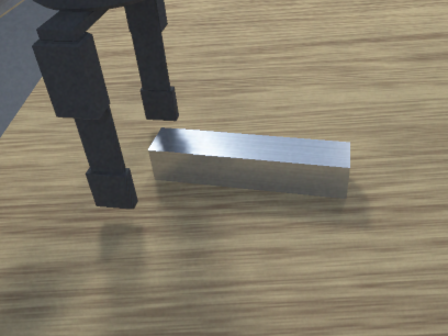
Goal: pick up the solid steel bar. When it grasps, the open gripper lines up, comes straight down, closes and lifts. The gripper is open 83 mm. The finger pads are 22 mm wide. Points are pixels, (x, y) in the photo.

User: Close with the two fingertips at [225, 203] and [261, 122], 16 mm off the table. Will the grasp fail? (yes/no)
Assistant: no
